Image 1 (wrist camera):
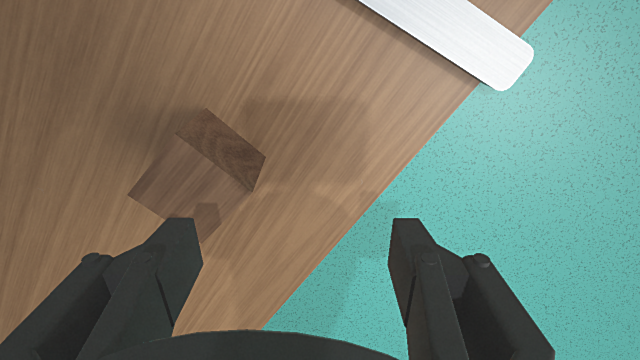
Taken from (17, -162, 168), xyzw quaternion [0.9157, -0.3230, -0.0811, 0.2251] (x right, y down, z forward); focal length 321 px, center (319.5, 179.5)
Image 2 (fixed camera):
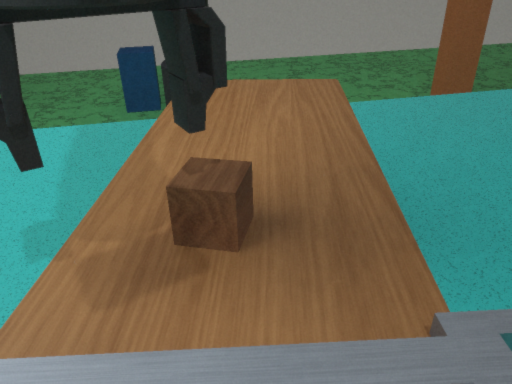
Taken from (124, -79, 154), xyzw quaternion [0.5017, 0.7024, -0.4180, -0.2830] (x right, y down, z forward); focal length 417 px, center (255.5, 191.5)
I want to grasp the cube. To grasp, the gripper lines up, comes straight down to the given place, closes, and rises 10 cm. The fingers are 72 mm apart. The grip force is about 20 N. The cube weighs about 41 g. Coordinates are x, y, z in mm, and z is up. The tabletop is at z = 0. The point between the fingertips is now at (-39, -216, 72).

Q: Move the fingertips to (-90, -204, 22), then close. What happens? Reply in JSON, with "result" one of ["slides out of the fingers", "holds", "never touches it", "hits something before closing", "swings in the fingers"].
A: {"result": "slides out of the fingers"}

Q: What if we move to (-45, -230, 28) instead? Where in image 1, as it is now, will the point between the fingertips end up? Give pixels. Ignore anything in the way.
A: (310, 210)

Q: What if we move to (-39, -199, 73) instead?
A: (263, 214)

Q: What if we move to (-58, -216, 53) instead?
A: (266, 236)

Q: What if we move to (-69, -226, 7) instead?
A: (275, 208)
